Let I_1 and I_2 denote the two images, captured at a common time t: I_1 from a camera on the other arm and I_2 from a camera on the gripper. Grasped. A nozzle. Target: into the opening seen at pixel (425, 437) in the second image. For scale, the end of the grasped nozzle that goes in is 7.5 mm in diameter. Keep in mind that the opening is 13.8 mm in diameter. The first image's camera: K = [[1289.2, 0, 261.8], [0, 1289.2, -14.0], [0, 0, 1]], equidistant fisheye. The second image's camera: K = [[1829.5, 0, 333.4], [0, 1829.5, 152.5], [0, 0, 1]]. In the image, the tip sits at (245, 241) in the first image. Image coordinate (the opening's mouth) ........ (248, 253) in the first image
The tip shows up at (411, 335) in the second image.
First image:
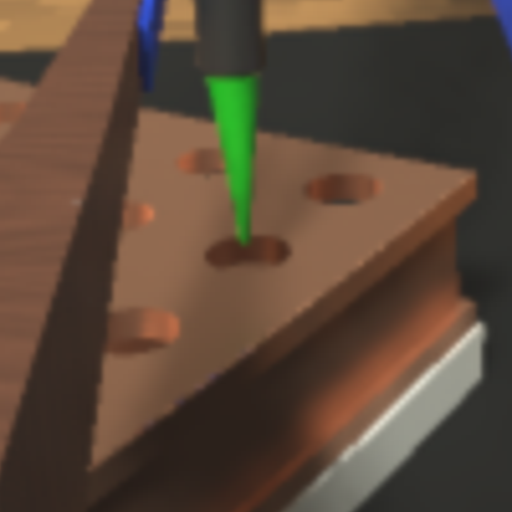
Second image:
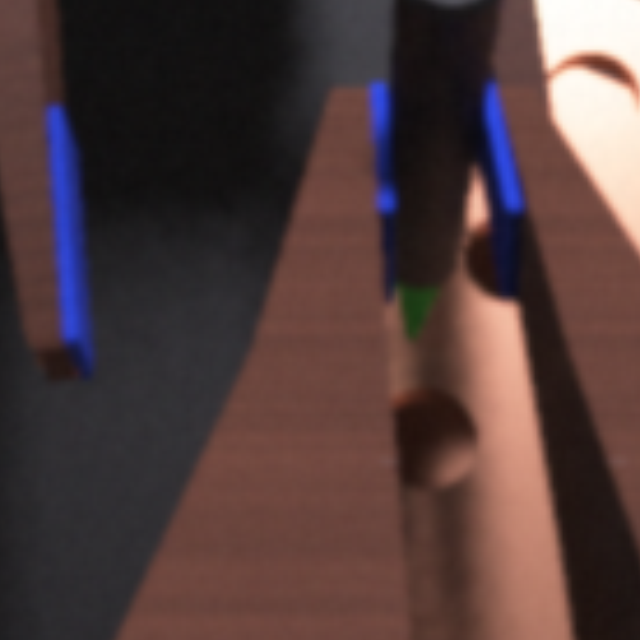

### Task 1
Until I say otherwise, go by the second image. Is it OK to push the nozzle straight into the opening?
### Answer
Not yet. Move the nozzle 4 mm right and 11 mm towards the camera. Then guide it straight in.
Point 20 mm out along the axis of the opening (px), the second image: (433, 388)
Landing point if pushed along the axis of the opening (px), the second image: (409, 355)
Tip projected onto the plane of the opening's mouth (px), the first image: (248, 287)
